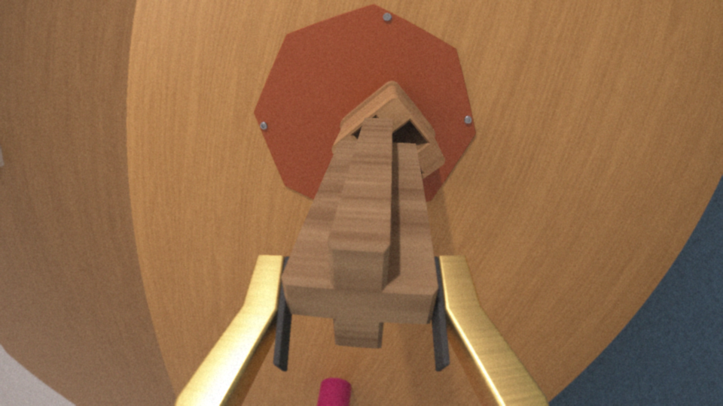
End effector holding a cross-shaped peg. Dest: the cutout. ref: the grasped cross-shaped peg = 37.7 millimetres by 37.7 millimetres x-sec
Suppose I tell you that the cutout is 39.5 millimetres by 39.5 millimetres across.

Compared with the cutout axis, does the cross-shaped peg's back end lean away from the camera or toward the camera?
Away

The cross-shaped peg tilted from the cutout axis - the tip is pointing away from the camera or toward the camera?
Toward

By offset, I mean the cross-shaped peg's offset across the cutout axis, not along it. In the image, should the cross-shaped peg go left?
No

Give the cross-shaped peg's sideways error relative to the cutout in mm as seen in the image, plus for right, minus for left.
-5.8 mm

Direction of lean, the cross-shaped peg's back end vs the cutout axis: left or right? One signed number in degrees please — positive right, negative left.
-1

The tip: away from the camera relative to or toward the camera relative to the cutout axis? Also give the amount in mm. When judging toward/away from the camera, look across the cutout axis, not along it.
2.1 mm toward
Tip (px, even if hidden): (377, 153)
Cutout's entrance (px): (388, 154)
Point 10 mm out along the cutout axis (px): (389, 161)
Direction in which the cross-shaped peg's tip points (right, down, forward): [0.09, -0.50, 0.86]
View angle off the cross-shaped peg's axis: 21°
